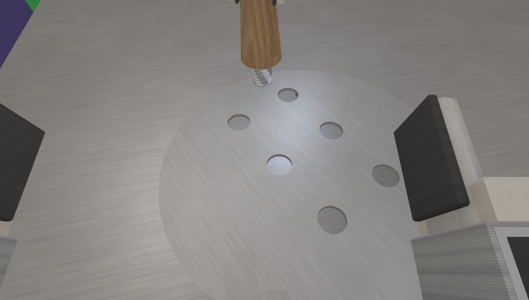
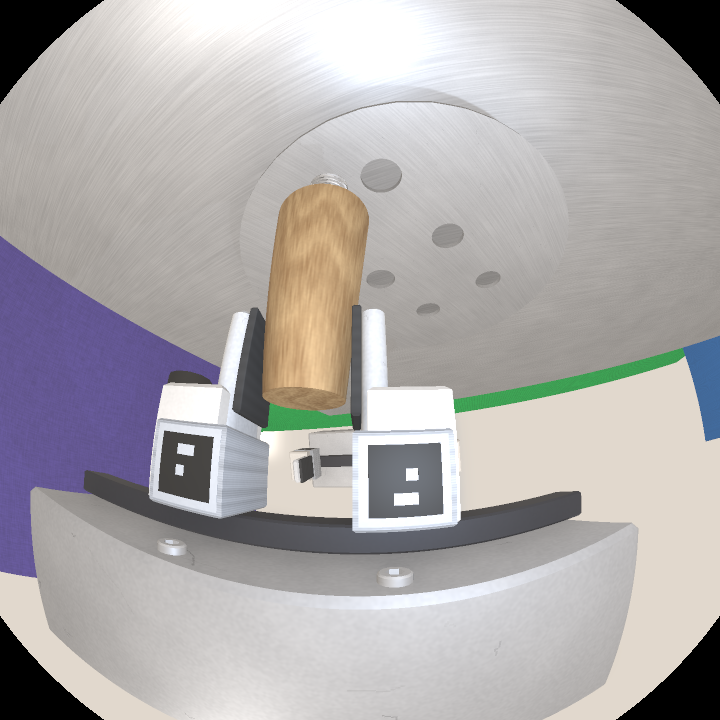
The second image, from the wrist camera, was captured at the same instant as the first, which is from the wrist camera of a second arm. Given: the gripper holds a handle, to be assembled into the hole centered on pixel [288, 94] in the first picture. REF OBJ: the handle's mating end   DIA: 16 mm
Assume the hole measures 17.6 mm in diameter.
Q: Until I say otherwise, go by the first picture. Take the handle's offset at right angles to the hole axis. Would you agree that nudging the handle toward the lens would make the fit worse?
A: No

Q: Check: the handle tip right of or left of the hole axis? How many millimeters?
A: 21.2 mm left
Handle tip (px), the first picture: [262, 81]
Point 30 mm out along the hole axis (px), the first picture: [290, 64]
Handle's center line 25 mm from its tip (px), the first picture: [261, 54]
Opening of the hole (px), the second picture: [381, 176]
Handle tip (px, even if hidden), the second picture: [328, 188]
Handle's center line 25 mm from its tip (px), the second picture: [322, 225]
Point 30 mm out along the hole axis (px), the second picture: [387, 214]
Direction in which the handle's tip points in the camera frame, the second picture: [0.00, -0.91, 0.41]
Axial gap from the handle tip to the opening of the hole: 11.2 mm
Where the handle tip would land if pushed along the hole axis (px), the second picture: [330, 176]
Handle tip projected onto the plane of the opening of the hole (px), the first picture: [263, 91]

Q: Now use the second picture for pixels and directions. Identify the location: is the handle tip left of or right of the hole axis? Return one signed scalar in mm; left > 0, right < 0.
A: +21.5

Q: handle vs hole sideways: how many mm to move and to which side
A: 21.5 mm, right

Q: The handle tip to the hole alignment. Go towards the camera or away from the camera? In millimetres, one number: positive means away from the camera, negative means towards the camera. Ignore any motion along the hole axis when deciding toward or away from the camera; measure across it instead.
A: +0.4
